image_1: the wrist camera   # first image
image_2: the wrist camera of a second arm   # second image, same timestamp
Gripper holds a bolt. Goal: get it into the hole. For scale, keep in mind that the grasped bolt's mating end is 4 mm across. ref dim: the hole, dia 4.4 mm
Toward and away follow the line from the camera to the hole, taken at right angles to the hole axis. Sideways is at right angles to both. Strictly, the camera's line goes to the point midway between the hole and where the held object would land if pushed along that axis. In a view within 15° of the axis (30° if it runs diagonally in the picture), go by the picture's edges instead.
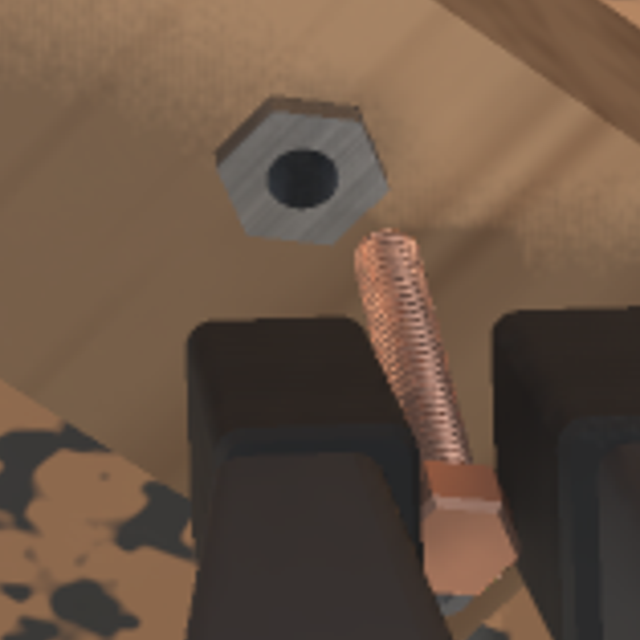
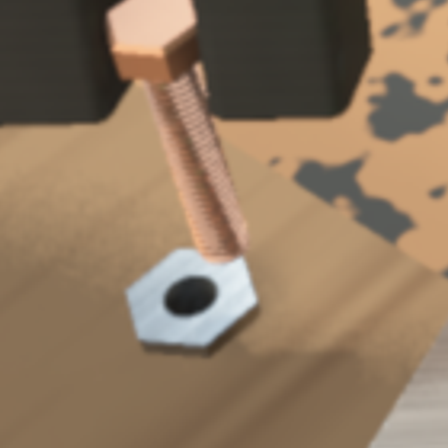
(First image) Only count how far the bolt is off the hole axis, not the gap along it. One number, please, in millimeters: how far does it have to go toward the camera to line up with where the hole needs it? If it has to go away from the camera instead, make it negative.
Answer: +1.4 mm

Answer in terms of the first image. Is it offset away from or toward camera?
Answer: Away

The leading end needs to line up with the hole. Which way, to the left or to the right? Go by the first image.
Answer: left
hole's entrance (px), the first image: (302, 179)
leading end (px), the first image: (386, 255)
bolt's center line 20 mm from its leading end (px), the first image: (443, 497)
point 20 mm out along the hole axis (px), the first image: (334, 403)
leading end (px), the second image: (224, 246)
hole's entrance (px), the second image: (190, 296)
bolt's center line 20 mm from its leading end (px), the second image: (165, 58)
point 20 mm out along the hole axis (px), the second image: (120, 118)
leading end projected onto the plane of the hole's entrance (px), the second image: (244, 300)
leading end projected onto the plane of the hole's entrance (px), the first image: (374, 188)

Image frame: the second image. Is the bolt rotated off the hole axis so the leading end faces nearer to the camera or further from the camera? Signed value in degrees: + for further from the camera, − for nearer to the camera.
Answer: 1

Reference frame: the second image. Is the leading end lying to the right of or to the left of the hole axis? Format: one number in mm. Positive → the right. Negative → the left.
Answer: 3.7

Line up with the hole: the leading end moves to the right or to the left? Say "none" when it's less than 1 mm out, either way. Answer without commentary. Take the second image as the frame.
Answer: left
